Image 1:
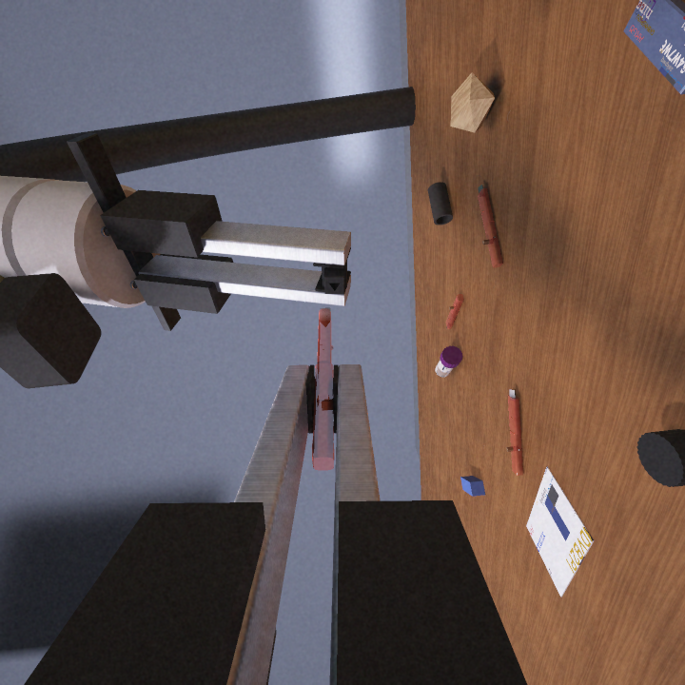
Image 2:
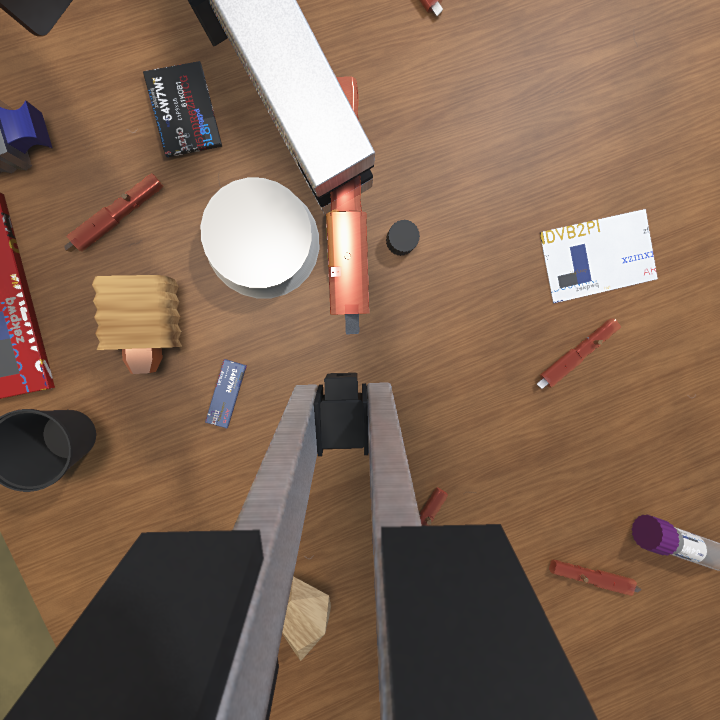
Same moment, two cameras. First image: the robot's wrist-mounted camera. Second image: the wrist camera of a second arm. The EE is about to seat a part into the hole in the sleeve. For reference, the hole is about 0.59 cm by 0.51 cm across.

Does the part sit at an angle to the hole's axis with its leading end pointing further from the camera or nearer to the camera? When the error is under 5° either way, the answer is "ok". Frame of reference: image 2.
ok

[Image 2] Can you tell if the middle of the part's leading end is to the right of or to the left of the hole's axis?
right

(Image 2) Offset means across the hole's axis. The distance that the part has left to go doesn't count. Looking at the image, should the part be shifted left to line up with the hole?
Yes

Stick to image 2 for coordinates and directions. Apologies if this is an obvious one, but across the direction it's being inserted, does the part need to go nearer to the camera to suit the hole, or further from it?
further

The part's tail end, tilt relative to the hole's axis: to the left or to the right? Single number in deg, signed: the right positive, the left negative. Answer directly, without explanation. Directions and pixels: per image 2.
0
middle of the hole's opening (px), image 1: (334, 285)
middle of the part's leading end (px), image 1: (325, 310)
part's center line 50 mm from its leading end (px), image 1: (324, 396)
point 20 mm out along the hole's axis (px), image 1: (334, 311)
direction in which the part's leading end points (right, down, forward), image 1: [-0.02, -0.70, 0.71]
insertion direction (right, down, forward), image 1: [0.00, -0.71, 0.71]
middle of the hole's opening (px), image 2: (341, 375)
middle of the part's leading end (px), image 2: (350, 334)
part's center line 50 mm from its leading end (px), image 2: (344, 174)
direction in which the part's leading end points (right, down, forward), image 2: [0.03, 0.99, 0.09]
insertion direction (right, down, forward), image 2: [0.03, 0.99, 0.11]
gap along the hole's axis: 14.2 mm
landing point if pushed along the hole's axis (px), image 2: (351, 376)
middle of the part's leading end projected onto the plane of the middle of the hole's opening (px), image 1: (326, 291)

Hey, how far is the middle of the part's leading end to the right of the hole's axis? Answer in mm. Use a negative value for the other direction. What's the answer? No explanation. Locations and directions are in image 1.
-4.1

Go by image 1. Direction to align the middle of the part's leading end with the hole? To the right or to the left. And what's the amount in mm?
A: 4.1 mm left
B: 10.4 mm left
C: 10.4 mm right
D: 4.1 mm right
D
